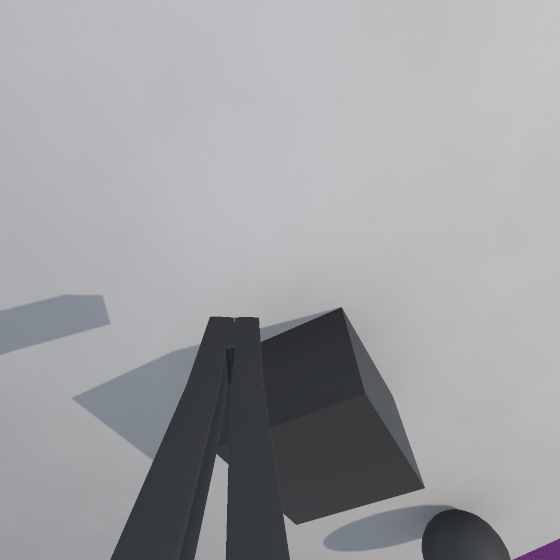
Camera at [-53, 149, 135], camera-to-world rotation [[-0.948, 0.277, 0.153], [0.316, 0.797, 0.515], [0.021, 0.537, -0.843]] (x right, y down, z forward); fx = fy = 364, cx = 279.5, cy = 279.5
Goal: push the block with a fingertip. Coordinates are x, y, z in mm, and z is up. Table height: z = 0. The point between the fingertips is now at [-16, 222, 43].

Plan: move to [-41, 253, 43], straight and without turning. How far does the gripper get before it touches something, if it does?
About 34 mm

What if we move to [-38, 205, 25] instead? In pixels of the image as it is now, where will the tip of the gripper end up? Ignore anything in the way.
[281, 250]

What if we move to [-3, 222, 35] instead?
[203, 329]
